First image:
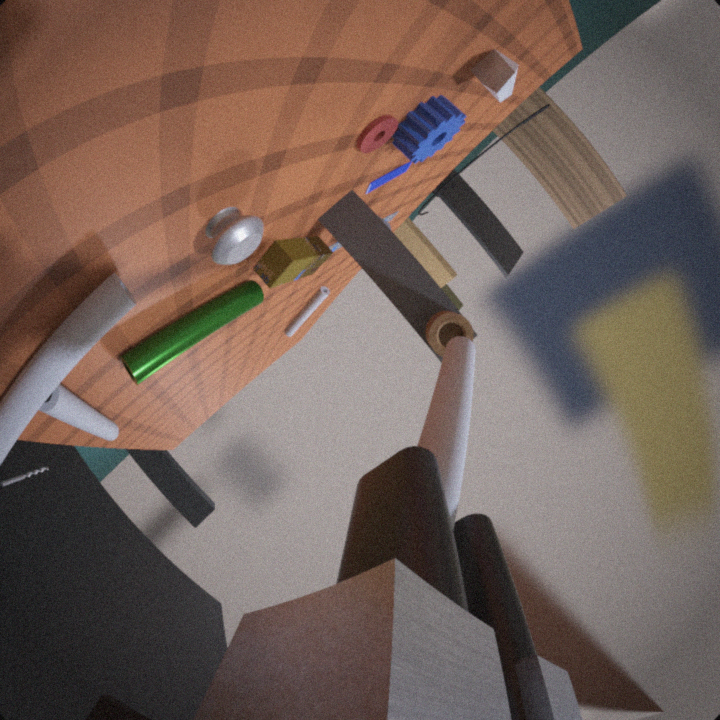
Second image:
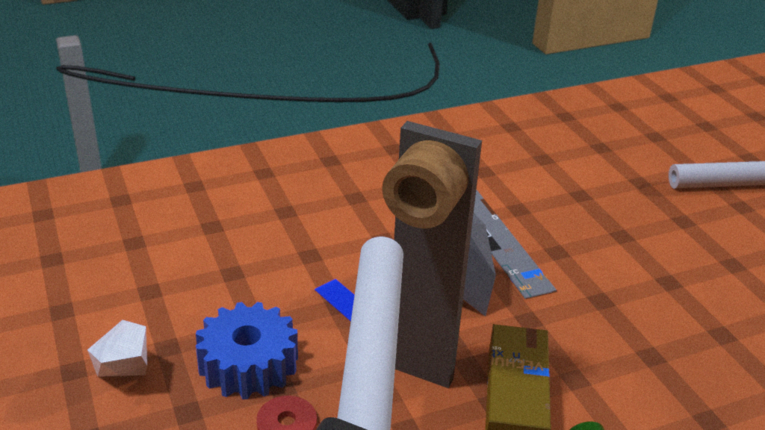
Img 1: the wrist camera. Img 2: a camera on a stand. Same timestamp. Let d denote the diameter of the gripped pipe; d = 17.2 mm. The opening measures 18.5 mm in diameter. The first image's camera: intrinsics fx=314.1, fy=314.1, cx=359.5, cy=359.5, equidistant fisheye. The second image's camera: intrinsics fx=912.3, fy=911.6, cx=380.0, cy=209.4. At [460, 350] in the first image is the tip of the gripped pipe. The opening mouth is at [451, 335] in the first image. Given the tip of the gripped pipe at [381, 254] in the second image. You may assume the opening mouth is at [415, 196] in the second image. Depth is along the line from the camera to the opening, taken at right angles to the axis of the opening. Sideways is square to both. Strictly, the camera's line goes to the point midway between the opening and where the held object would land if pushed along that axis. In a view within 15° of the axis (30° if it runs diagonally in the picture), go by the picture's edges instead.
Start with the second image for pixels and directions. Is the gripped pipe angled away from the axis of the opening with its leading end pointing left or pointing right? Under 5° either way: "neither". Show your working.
Leading end at [381, 254]
50 mm back along its center line: [372, 338]
If it were straight, that would be at [323, 331]
The difference has a component of 43.0 px right
At about 2.8 px/mm, that's 43.0 / 2.8 = 15.4 mm
Its rear end leans asin(15.4 / 50) = 18° that way, so its leading end points left
Final answer: Left
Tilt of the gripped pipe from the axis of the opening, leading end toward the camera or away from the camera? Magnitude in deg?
11° away
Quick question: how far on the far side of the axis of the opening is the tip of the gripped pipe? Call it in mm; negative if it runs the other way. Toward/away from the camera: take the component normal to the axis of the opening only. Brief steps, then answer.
The second image: leading end at [381, 254], opening at [415, 196]
The first image: leading end at [460, 350], opening at [451, 335]
Let g be the gap along the axis, d the offset away from the second image's camera, and s the offset to the right in the second image
s ≈ 3.3 mm
In the second image it looks 26.4 mm out along the axis: 0.64 g + 0.77 d = 26.4
In the first image it looks 9.0 mm out along the axis: 0.22 g - 0.72 d - 0.66 s = 9.0
Solving: g = 43.8 mm, d = -2.1 mm
Final answer: -2.1
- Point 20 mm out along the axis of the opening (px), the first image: [457, 339]
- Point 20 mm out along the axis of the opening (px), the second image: [397, 220]
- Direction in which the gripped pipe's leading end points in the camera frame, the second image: [0.07, -0.56, 0.83]
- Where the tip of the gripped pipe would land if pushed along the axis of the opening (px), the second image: [423, 198]
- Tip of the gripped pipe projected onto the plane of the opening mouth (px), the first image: [447, 339]
